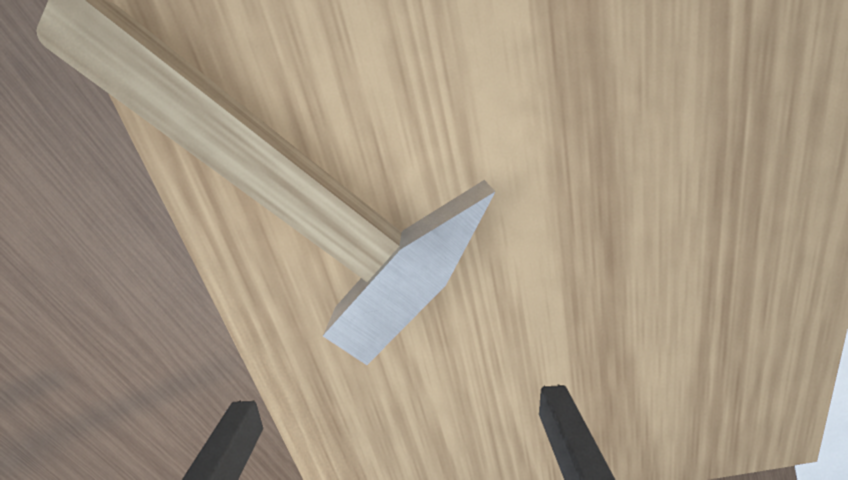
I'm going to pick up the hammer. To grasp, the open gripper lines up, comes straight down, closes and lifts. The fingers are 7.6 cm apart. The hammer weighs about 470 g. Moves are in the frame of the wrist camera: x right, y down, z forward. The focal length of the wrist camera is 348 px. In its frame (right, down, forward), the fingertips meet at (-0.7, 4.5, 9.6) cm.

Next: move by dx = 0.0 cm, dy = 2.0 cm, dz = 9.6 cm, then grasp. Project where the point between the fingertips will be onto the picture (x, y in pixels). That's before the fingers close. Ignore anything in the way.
(410, 358)

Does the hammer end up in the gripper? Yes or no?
No
